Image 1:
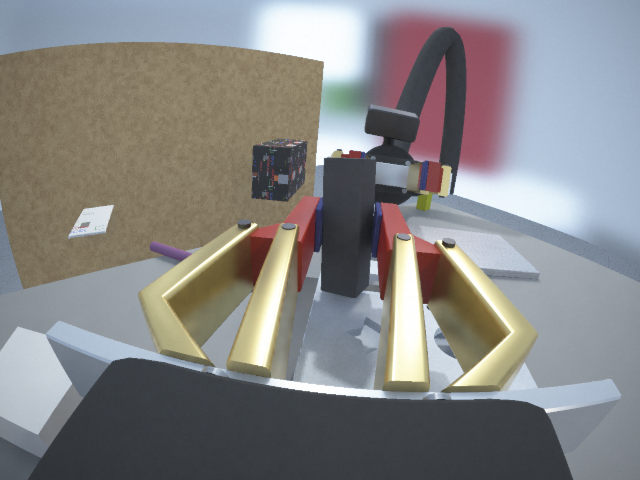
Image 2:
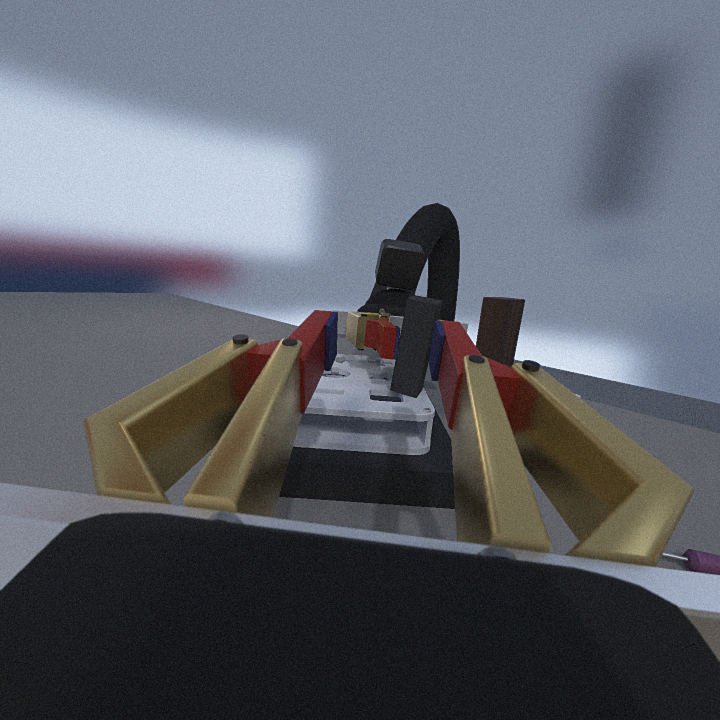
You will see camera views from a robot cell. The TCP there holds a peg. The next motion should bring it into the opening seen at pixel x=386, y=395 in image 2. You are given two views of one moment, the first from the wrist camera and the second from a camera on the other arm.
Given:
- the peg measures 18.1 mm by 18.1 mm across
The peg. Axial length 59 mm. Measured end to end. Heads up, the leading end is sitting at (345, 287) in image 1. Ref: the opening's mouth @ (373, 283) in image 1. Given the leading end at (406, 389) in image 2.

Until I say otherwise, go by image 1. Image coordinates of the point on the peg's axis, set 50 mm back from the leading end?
(350, 179)
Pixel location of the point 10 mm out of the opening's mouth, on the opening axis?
(376, 265)
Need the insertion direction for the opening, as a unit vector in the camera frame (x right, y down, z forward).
[-0.08, 0.92, 0.38]
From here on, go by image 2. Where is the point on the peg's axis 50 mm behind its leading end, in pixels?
(421, 314)
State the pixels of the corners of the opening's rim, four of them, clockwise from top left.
(369, 388), (400, 391), (404, 402), (369, 400)
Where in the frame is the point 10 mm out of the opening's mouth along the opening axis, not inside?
(387, 380)
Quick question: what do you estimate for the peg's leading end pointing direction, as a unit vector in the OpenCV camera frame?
[-0.14, 0.93, 0.35]
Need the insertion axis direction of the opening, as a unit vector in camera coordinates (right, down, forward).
[-0.07, 0.97, 0.25]
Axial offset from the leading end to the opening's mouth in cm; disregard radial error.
0.2 cm
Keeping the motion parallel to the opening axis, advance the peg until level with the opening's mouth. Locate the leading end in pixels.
(406, 391)
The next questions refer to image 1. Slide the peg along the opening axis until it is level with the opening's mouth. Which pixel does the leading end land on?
(344, 290)
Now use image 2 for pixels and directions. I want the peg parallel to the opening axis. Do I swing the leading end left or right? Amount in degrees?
right, 5°
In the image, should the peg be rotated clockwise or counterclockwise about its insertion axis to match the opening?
counterclockwise
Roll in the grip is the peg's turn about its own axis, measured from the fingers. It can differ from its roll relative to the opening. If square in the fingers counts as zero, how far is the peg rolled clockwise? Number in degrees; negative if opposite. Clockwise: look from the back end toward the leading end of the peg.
+22
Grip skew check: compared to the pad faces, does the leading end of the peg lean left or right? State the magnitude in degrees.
left, 2°
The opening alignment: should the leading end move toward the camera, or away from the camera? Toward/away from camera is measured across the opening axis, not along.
toward
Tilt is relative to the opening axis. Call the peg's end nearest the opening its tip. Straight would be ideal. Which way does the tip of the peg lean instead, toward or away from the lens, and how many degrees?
Away from the lens, 6°
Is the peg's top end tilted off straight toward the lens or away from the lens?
Toward the lens, 6 degrees.
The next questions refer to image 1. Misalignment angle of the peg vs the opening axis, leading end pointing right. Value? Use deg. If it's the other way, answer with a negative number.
+4
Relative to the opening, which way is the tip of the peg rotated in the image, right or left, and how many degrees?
Right, 4 degrees
